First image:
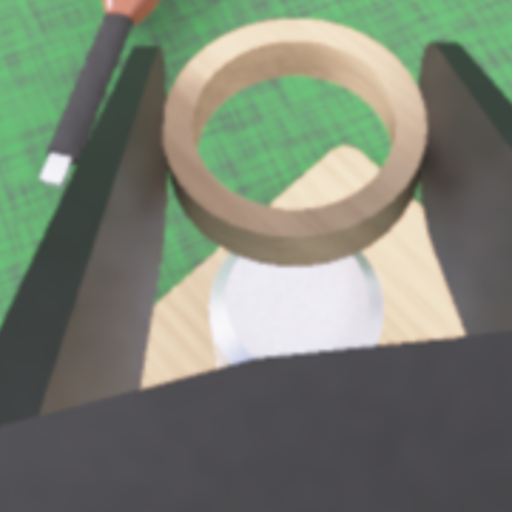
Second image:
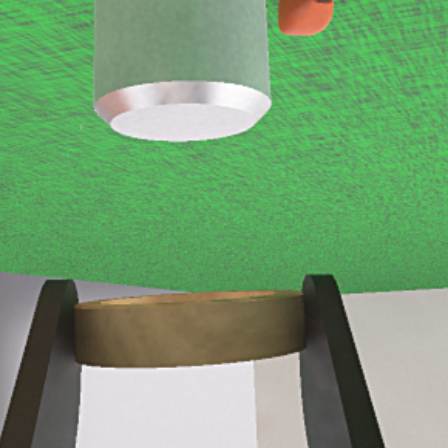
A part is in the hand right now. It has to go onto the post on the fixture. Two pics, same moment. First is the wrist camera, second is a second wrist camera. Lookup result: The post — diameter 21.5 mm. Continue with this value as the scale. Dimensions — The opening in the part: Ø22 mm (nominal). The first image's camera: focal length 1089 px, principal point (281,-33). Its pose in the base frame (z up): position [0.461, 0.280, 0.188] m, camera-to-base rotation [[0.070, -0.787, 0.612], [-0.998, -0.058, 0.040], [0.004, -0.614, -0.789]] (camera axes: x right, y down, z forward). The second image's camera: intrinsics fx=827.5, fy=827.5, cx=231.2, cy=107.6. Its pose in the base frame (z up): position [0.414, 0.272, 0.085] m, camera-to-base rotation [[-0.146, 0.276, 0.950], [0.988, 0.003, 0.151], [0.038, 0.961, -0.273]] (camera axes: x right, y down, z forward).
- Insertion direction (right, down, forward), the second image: [-0.04, -0.96, 0.27]
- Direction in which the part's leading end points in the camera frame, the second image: [-0.05, -0.98, 0.18]
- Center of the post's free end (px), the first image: (297,297)

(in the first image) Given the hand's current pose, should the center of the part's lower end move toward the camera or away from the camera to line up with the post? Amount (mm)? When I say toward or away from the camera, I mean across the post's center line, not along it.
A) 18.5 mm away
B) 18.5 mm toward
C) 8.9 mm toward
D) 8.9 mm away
C
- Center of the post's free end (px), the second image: (183,123)
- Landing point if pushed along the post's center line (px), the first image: (292,229)
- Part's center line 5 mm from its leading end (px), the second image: (191,338)

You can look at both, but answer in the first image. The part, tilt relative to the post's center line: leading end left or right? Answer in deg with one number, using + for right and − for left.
2
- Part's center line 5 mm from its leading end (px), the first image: (294,127)
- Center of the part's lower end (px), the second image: (189,297)

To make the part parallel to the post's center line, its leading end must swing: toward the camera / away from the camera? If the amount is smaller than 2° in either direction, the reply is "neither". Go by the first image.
Away

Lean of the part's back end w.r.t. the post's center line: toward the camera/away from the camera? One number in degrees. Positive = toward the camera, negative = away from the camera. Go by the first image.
-5
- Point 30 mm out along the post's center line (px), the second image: (189,384)
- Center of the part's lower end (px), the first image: (294,153)
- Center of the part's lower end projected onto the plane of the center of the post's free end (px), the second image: (185,141)
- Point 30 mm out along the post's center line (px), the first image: (301,185)
